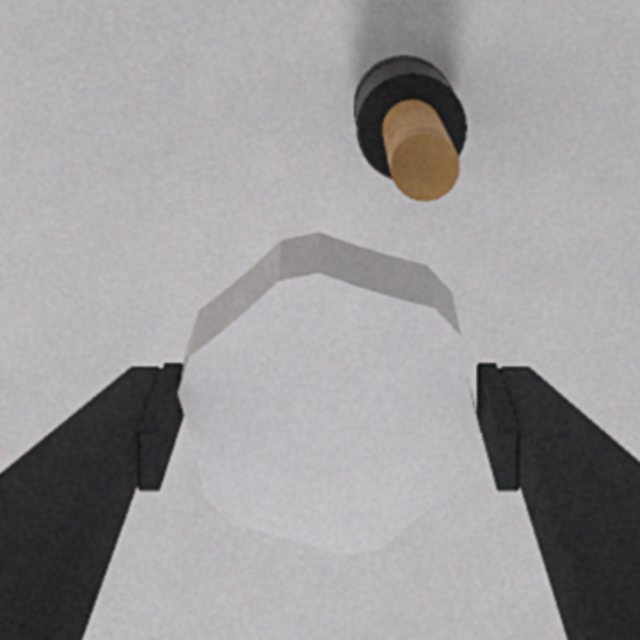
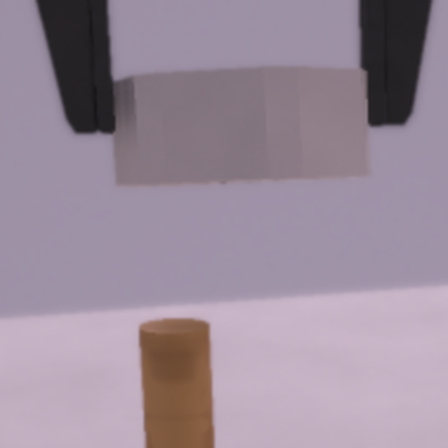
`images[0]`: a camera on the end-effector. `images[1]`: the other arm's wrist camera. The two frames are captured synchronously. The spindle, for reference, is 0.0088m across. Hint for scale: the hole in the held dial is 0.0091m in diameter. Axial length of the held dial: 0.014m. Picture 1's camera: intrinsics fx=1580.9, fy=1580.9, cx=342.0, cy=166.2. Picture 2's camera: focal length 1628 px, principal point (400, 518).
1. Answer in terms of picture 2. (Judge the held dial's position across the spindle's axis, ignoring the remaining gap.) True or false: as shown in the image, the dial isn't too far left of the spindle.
True
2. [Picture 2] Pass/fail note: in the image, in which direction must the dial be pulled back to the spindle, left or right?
Left
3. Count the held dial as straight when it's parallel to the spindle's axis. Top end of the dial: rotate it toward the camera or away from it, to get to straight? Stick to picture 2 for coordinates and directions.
Toward
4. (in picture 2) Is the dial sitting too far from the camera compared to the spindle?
Yes
